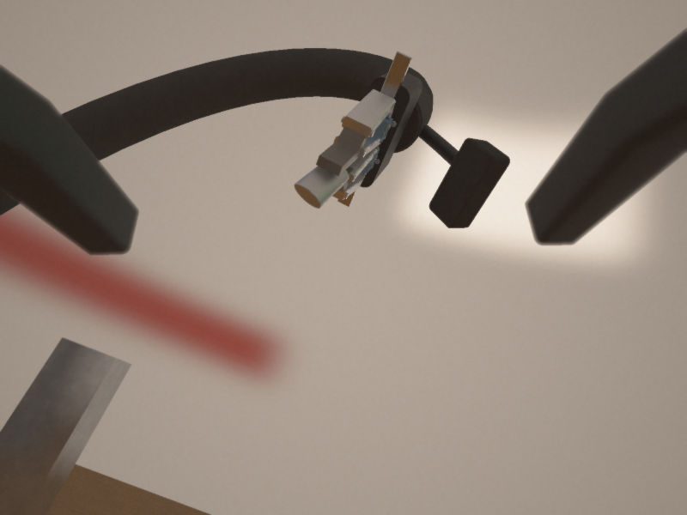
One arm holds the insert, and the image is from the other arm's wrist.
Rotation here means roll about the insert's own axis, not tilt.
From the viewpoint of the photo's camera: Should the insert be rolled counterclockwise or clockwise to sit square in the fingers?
Counterclockwise
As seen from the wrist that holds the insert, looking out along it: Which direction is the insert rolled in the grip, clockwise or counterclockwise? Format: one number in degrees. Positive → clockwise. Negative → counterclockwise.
-18
